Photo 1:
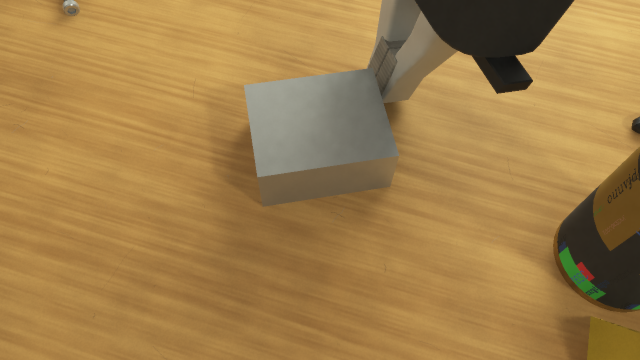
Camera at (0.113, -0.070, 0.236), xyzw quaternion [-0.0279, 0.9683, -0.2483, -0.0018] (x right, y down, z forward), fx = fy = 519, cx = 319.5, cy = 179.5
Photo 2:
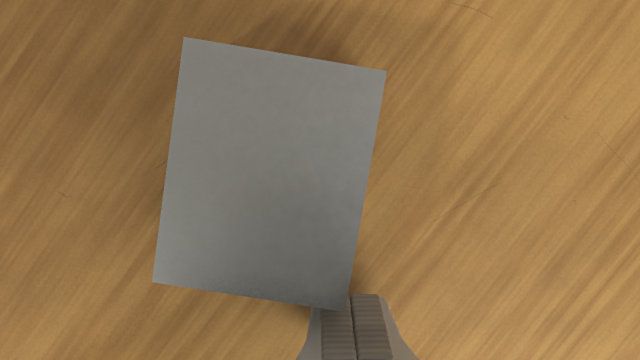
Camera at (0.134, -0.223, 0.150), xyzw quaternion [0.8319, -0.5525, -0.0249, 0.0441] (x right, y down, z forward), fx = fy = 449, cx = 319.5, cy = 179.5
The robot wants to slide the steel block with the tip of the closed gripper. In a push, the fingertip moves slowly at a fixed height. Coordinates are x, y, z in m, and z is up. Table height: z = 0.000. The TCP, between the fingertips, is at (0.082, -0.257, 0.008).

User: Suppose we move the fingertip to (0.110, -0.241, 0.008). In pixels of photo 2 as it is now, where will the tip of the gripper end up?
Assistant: (337, 226)

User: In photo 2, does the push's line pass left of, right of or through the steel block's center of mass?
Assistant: Right of it

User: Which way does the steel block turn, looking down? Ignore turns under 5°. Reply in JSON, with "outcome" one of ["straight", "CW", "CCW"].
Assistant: {"outcome": "CCW"}
